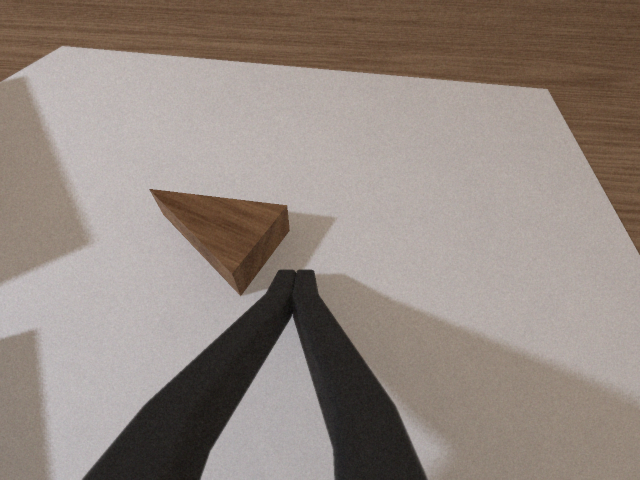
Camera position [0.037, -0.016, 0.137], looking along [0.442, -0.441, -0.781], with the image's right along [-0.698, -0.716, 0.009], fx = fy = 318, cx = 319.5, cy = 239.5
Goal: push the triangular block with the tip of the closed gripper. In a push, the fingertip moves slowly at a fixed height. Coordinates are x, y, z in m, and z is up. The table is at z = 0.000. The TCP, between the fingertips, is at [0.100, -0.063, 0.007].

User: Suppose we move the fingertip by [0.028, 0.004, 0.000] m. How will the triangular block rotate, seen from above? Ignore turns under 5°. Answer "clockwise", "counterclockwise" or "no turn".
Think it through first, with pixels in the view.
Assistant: The push goes from [296, 281] to [253, 252].
In the view, it goes mostly left.
The center of mass is at [225, 232]. Projected to the push's height, it's at [226, 236].
The push's line passes through the center of mass.
Pushing left, through the center of mass, slides it with almost no turn.
Answer: no turn
